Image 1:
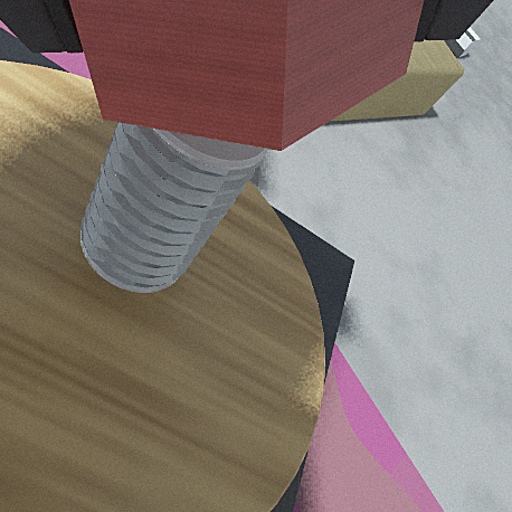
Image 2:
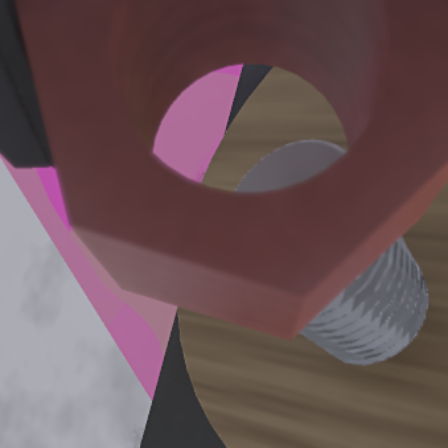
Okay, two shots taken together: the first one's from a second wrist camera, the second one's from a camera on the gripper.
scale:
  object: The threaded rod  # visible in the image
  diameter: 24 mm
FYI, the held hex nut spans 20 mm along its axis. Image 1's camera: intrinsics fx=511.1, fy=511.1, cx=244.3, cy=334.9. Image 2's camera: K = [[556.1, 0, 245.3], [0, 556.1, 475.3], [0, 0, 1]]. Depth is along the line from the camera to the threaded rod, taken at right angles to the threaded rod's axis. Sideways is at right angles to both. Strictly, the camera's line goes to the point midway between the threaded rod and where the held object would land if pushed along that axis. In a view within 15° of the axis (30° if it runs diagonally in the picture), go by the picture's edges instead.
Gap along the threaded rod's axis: 11 mm
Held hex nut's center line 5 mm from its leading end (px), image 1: x=238, y=12

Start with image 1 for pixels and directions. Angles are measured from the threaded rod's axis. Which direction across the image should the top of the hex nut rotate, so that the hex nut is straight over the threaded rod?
Right

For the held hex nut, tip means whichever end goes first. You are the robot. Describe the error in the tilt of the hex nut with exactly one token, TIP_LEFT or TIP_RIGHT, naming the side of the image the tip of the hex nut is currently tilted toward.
TIP_RIGHT
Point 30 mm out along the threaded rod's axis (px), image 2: x=152, y=76
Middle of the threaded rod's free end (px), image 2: x=287, y=219

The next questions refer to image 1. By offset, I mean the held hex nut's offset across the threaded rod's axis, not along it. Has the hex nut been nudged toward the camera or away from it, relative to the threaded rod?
Toward it

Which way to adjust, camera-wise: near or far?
Far.
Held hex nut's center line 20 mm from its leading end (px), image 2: x=249, y=52
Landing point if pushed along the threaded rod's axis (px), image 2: x=286, y=206
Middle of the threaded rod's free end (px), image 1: x=209, y=103
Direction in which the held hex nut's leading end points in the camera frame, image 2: [0.01, -0.05, 1.00]
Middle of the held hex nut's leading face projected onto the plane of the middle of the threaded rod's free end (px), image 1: x=208, y=112
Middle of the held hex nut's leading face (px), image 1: x=240, y=52
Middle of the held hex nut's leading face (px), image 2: x=250, y=166
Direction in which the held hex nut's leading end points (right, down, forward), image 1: [0.02, 0.55, 0.83]

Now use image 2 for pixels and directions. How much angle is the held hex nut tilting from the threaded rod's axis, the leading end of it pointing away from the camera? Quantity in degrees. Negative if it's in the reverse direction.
23

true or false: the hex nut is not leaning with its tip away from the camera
false
